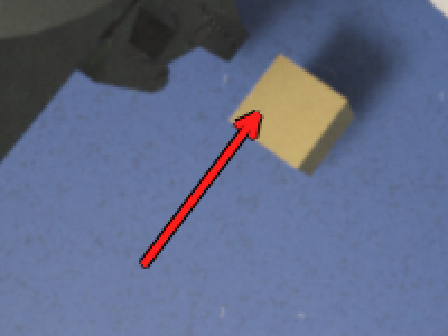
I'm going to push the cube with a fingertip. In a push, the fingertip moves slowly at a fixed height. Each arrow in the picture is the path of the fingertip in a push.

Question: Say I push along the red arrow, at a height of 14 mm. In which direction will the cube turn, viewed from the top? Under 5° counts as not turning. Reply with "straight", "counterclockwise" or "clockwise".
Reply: clockwise
